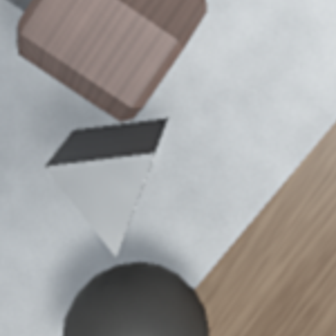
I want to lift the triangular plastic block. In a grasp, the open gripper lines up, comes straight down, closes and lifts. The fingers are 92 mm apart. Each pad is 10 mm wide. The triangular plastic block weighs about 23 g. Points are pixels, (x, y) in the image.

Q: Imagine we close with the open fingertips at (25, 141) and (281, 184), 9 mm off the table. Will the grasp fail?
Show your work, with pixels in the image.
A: Way in: clear.
The fingers overlap it by 34 mm from their tips.
Width at the pads: 33 mm
Once gripped, the pads press on it about 10° from head-on.
Weight: about 23 g
Center of mass: (116, 171), 5 mm horizontally from the middle of where it's gripped
The pads can hold that.
Answer: No
